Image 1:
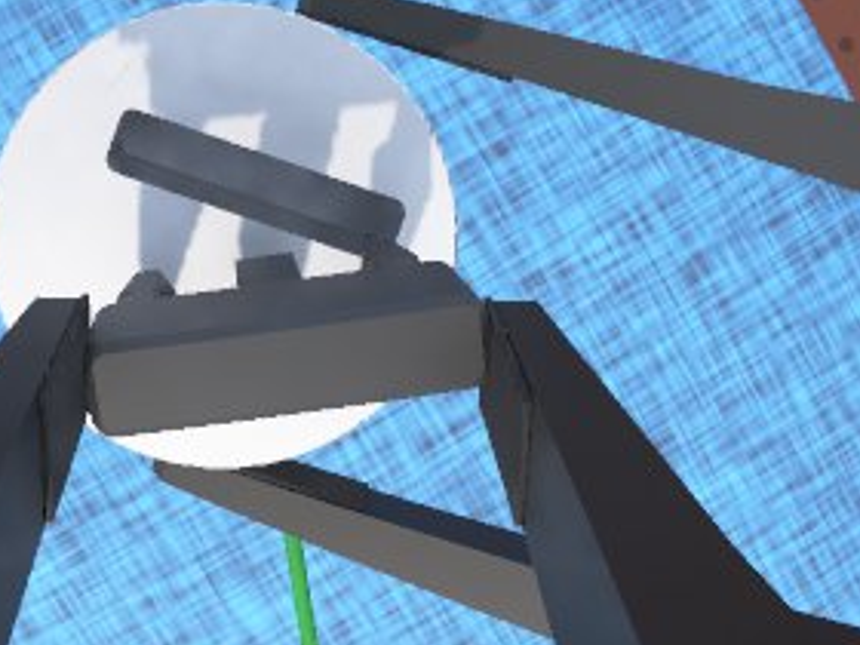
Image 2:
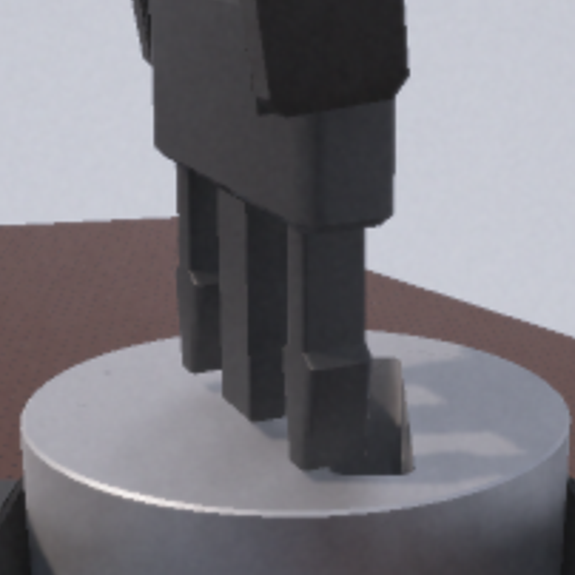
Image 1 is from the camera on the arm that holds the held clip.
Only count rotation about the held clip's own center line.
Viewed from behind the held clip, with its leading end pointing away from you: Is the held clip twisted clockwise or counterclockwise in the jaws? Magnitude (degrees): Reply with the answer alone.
counterclockwise, 8°
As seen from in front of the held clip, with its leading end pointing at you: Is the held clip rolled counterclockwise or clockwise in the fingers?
clockwise
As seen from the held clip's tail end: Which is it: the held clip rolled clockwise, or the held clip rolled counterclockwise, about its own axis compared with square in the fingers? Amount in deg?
counterclockwise, 8°
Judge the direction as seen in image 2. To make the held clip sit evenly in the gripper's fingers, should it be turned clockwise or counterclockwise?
clockwise
